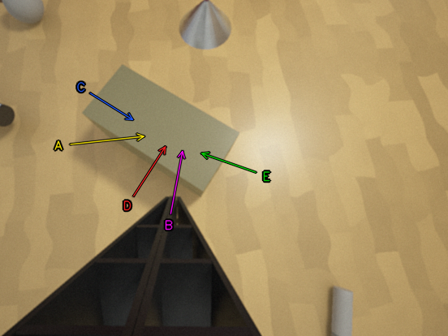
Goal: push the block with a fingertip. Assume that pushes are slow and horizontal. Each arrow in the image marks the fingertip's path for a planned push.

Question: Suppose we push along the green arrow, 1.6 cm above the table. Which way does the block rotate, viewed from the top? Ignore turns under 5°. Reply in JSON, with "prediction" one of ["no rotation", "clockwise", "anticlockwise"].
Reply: {"prediction": "no rotation"}
